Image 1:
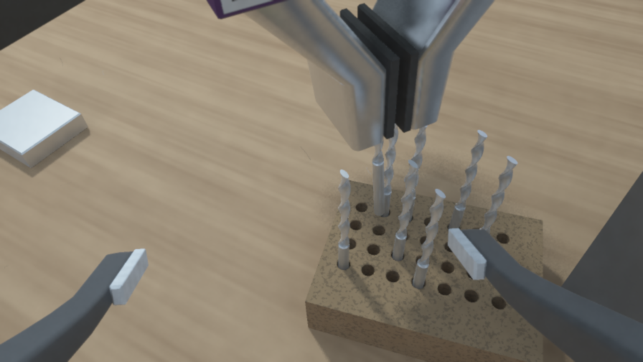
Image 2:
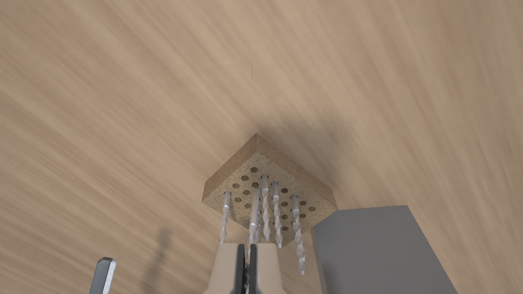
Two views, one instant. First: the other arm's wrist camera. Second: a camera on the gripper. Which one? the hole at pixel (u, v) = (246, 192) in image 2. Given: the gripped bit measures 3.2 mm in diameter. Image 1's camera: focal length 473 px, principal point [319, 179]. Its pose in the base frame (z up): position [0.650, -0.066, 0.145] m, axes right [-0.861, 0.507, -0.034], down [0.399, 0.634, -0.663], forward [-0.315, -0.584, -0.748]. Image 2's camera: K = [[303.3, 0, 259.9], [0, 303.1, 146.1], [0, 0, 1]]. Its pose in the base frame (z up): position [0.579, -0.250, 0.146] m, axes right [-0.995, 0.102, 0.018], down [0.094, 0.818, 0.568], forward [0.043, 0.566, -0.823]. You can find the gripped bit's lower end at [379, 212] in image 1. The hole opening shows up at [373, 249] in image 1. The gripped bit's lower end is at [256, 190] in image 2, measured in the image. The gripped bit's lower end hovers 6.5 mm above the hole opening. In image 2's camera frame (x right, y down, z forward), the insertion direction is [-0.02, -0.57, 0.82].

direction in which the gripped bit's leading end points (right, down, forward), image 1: [0.11, 0.63, 0.77]
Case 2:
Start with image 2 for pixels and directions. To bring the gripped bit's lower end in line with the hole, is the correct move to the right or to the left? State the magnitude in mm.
6 mm left
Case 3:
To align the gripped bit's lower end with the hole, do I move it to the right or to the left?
left
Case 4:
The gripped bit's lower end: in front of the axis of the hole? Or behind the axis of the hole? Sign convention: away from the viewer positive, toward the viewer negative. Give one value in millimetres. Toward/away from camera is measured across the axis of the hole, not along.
-8
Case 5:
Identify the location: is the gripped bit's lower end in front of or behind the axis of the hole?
in front
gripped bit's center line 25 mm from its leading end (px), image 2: [252, 226]
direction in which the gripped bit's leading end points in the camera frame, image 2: [0.07, -0.57, 0.82]
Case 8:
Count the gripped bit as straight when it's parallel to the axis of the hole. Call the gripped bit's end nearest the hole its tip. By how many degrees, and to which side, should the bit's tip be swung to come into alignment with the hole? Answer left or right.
5 degrees, left
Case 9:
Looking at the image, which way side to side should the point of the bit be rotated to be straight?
Left
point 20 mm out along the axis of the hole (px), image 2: [245, 219]
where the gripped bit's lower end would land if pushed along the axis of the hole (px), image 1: [378, 224]
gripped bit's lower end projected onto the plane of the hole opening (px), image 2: [256, 182]
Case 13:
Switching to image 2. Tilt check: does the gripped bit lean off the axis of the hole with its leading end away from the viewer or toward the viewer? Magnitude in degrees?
0°
